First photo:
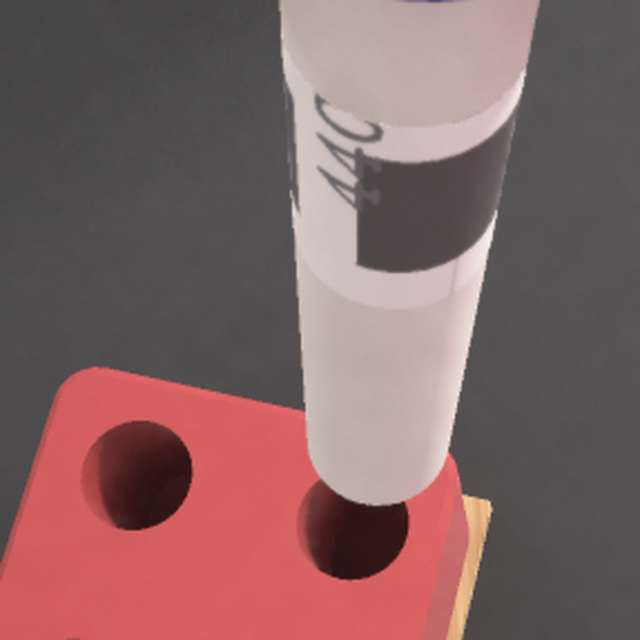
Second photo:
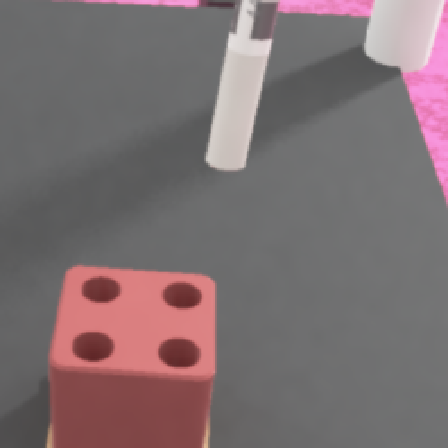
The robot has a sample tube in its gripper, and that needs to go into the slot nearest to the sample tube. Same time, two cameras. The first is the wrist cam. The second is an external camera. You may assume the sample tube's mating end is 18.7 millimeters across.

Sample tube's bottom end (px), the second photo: x=224, y=164
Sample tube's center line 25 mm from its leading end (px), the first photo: x=383, y=361
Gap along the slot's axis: 87.4 mm
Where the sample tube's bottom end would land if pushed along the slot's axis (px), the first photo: x=422, y=542
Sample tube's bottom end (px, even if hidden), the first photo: x=378, y=441
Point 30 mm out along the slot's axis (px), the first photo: x=332, y=494
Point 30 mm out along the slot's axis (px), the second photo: x=186, y=253
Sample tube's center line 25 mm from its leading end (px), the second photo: x=234, y=115

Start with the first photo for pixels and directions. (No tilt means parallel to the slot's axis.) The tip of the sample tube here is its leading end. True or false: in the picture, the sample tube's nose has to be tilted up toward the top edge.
True

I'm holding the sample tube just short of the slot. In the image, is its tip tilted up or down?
Down
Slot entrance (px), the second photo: x=182, y=295
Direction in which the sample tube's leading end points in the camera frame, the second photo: [-0.13, 0.83, 0.54]

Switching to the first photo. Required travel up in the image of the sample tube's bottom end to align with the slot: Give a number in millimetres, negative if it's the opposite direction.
+3.8

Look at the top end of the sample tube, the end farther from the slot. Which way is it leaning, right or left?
Right

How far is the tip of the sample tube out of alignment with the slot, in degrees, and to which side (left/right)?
7 degrees, left
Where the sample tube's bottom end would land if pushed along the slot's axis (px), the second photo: x=208, y=298
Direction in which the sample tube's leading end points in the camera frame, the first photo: [-0.11, 0.39, 0.91]
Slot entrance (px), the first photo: x=352, y=523
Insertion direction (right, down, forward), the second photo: [-0.03, 0.74, 0.67]
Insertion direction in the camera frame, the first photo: [0.01, 0.25, 0.97]
